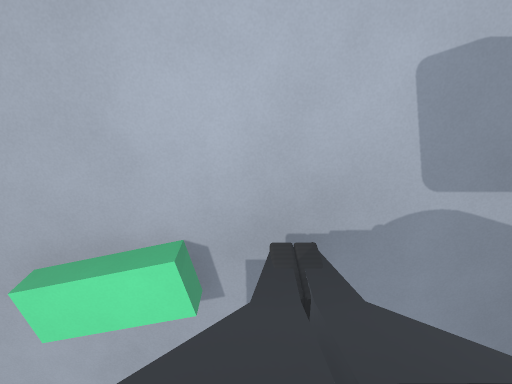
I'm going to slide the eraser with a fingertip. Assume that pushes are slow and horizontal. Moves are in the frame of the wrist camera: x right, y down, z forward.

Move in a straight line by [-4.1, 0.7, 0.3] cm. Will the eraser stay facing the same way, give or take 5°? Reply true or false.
true

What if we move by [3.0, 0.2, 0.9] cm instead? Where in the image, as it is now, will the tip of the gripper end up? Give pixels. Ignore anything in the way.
[372, 262]

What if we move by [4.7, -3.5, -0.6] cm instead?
[451, 150]

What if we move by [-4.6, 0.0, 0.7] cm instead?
[158, 257]
